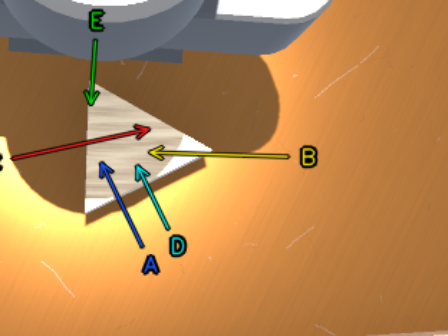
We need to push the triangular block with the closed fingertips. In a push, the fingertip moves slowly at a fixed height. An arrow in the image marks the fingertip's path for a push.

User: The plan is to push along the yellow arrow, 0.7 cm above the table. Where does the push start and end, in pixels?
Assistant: From (287, 156) to (150, 152)

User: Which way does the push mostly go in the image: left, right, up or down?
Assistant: left

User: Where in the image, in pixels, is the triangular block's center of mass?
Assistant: (127, 150)

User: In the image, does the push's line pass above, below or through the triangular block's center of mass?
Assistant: Through it

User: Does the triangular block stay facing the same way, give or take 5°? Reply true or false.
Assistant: true
